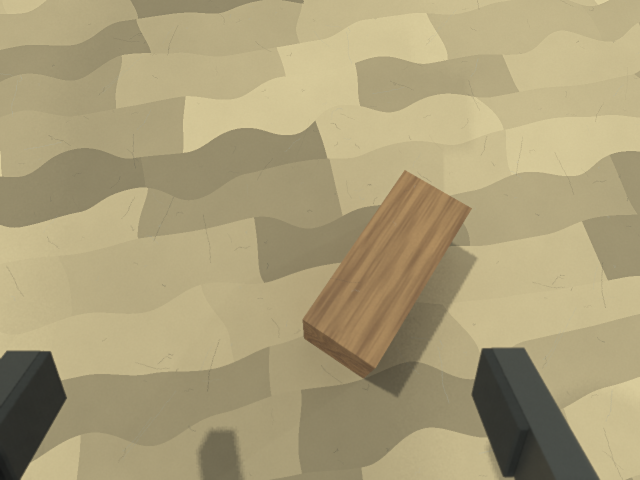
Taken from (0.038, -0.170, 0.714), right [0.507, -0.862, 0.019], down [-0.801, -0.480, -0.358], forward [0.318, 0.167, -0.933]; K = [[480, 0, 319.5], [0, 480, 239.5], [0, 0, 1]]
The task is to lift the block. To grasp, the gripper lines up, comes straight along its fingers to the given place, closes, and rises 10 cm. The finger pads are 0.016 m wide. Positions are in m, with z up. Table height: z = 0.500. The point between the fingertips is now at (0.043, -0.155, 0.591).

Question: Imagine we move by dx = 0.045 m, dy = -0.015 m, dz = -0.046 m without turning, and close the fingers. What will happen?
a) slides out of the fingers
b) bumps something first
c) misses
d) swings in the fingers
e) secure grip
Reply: a

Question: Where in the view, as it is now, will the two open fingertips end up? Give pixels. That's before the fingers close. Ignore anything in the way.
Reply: (237, 297) and (521, 296)

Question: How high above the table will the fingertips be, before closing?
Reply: 0.045 m

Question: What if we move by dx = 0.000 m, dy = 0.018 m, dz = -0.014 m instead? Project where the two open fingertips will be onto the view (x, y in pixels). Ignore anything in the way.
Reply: (35, 345) and (403, 343)

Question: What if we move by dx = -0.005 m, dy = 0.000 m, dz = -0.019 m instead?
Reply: (80, 397) and (447, 394)
